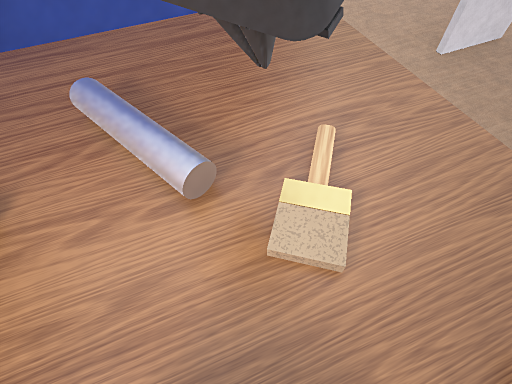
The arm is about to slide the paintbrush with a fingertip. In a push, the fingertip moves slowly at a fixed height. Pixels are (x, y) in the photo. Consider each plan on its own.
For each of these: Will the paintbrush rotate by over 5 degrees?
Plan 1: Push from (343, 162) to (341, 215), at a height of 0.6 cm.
Yes.
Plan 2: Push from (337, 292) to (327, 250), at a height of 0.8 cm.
No.
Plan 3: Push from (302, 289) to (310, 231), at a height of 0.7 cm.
No.
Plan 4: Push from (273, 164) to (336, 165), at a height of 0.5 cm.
Yes.
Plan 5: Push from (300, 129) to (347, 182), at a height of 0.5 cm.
Yes.
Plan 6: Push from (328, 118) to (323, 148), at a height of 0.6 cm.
No.
